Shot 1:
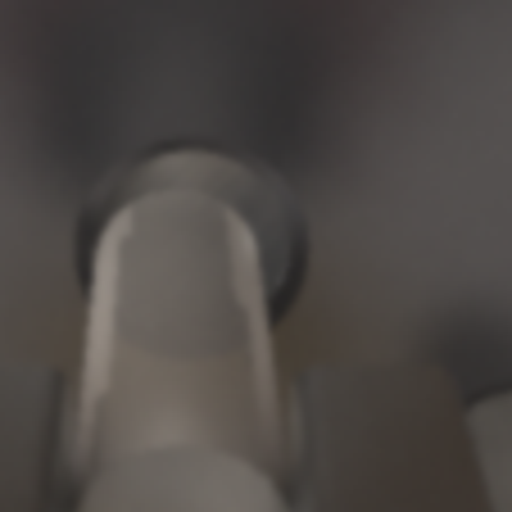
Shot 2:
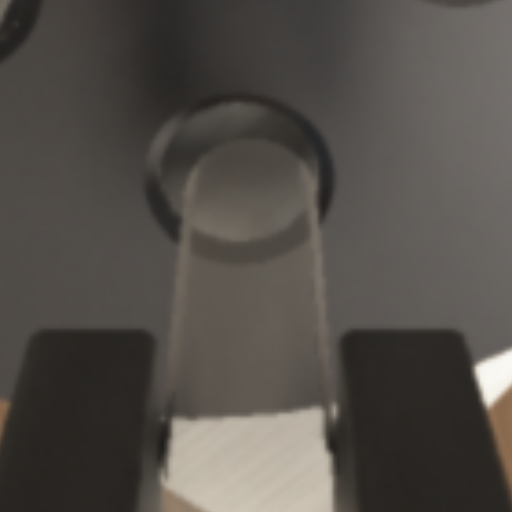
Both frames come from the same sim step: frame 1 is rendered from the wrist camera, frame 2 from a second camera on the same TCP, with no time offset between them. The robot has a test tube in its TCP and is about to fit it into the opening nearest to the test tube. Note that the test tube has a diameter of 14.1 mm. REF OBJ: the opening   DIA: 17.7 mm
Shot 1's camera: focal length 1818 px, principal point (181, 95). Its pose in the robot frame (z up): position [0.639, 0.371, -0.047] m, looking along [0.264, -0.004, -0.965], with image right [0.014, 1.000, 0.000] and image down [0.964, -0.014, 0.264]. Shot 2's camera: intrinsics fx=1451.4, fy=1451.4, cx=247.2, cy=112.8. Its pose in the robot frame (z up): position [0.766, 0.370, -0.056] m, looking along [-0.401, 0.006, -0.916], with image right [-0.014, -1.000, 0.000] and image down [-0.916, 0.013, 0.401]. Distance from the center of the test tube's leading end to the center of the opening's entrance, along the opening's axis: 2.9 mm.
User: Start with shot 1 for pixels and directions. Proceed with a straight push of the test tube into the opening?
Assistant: No. Move the test tube 1.3 mm right. Then push it straight in.
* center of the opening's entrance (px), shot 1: (191, 250)
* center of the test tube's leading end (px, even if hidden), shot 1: (177, 262)
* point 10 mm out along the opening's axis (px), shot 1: (192, 292)
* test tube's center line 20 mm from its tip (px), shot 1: (178, 354)
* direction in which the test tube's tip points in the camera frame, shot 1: [-0.01, -0.26, 0.96]
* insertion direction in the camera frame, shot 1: [0.00, -0.26, 0.96]
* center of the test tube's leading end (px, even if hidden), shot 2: (250, 193)
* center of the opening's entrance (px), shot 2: (239, 181)
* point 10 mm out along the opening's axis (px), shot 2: (238, 224)
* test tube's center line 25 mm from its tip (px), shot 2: (249, 315)
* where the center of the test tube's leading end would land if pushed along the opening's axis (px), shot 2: (250, 181)
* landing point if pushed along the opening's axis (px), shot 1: (177, 250)
